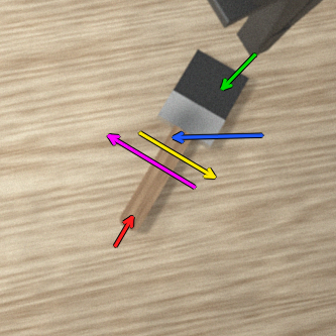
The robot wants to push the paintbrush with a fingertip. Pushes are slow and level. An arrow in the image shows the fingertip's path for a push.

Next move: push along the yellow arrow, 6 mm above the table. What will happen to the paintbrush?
It slides, and turns counterclockwise by about 45° (seen from above).
